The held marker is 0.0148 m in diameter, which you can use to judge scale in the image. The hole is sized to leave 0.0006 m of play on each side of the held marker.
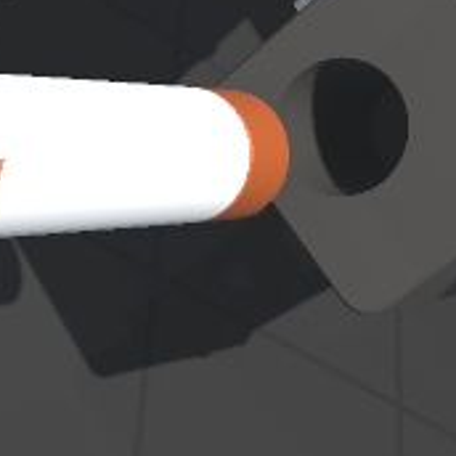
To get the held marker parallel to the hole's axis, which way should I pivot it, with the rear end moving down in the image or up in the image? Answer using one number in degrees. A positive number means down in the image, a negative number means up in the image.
0
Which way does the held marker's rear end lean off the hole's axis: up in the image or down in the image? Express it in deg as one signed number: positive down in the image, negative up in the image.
0
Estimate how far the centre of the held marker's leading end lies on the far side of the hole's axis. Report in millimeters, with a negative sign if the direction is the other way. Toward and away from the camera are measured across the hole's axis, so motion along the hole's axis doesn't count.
10.0
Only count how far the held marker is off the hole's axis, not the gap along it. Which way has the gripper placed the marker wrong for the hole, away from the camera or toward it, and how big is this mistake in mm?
Away from the camera, 10.0 mm.
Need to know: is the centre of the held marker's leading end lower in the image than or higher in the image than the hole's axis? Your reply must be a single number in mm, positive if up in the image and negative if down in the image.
-3.2
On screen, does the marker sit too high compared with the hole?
No
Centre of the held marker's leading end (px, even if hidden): (231, 154)
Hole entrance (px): (340, 127)
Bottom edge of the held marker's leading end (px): (231, 210)
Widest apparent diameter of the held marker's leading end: 111 px
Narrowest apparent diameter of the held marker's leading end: 102 px
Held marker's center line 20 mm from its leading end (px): (149, 155)
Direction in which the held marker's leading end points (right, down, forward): [0.58, -0.01, 0.81]
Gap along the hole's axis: 7.5 mm
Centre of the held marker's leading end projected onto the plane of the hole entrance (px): (258, 154)
